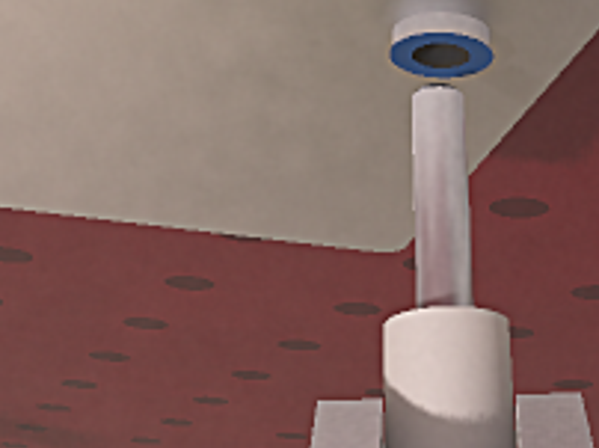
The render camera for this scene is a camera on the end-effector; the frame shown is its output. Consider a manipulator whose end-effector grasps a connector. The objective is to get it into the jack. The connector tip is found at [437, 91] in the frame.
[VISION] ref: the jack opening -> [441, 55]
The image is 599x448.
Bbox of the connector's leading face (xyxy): [419, 83, 455, 98]
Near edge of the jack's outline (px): [441, 42]
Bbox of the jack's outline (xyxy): [412, 42, 470, 68]
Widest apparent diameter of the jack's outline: 59 px
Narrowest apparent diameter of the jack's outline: 25 px
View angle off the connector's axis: 64°
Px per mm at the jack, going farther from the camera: 5.6
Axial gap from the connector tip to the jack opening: 3.0 mm
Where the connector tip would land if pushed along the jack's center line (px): [438, 56]
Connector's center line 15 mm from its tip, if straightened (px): [431, 284]
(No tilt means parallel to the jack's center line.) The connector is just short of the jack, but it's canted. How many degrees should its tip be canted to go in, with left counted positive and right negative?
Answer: -4°
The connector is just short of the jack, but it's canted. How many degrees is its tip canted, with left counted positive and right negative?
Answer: +4°
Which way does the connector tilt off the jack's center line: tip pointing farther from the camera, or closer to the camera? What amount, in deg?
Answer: 1° farther
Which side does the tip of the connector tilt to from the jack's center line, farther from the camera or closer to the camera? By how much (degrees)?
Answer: 1° farther
